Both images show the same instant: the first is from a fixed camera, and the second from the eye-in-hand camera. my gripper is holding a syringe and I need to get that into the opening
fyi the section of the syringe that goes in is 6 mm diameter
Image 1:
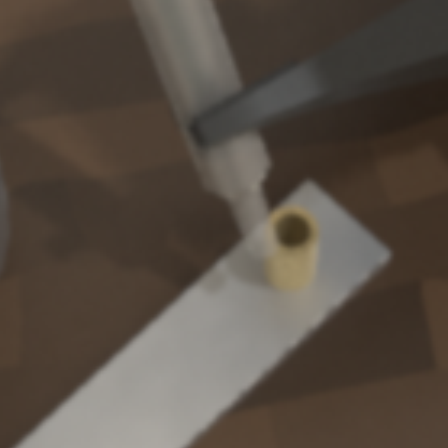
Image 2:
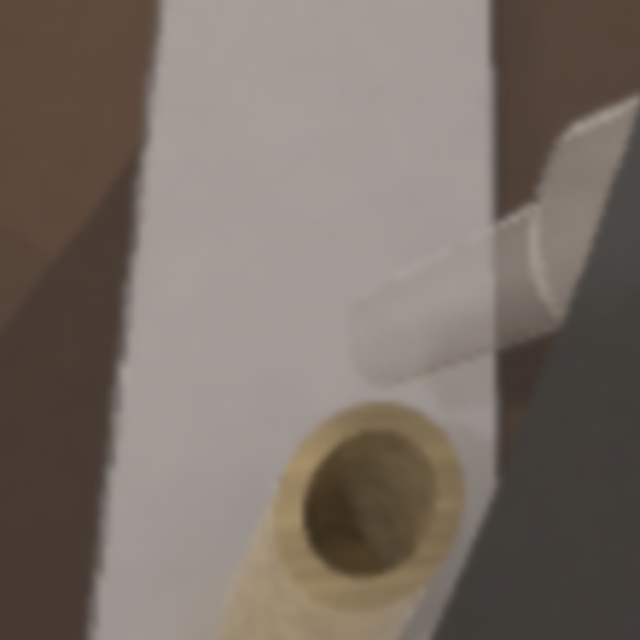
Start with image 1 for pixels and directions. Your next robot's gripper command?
Tilt the syringe's top 19.4 degrees right and 27.9 degrees closer to the camera, pivoting on its lower end. Move the syringe 4.5 mm right and 5.2 mm farther from the camera. Then guide it straight in.
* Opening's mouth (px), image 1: [292, 230]
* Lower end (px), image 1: [265, 250]
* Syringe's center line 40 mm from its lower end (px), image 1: [188, 46]
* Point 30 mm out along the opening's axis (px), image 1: [297, 139]
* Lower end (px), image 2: [381, 336]
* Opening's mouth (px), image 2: [371, 502]
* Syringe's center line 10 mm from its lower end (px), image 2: [526, 274]
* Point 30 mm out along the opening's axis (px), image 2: [522, 216]
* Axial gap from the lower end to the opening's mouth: 2.5 mm
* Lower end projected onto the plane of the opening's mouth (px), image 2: [371, 357]
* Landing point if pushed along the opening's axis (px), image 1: [265, 256]
